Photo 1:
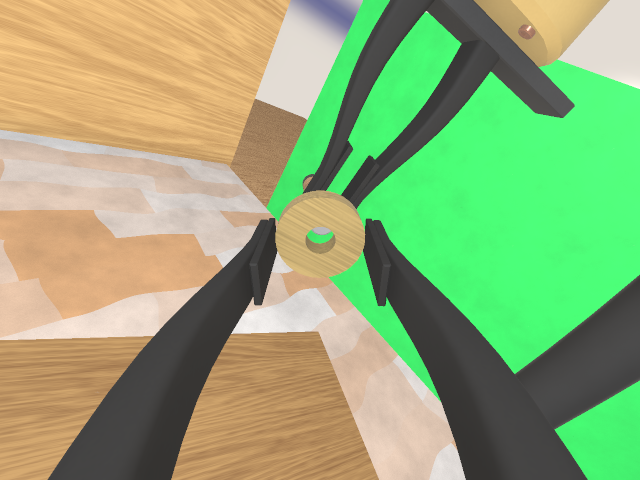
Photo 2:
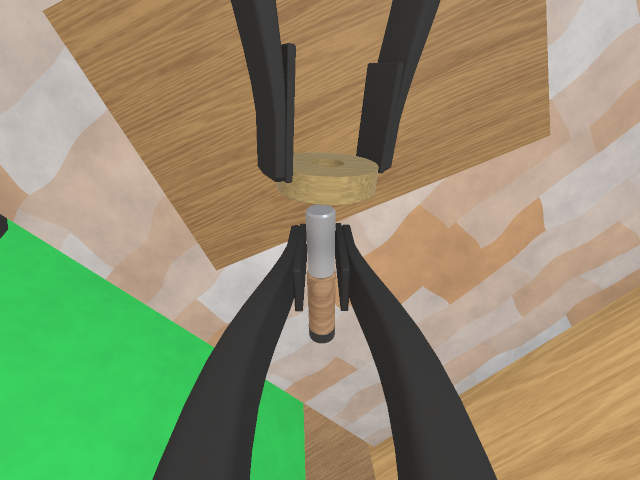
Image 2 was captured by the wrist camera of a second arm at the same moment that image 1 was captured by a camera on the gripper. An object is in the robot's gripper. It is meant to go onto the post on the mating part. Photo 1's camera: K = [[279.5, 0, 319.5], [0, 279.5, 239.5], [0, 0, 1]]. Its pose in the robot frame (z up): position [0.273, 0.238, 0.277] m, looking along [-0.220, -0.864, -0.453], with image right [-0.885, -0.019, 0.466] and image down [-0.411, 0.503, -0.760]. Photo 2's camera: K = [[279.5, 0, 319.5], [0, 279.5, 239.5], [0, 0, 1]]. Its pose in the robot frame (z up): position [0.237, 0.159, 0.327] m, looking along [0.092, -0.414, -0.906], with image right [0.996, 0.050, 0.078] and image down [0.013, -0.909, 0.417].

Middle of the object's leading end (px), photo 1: (319, 230)
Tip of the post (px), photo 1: (322, 224)
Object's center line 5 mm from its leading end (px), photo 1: (320, 236)
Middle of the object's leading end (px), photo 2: (326, 187)
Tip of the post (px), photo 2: (320, 209)
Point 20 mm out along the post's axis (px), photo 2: (319, 156)
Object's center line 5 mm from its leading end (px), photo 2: (326, 174)
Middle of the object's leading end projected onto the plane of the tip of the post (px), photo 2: (326, 209)
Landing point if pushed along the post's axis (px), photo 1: (318, 222)
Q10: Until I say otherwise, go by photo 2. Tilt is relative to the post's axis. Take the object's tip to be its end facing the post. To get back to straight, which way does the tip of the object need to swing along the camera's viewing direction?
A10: Away from the camera
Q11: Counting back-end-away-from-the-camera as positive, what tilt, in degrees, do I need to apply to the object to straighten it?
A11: -2 degrees
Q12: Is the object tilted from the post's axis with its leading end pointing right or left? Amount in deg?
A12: Left, 3°
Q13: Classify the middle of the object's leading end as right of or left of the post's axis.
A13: Right
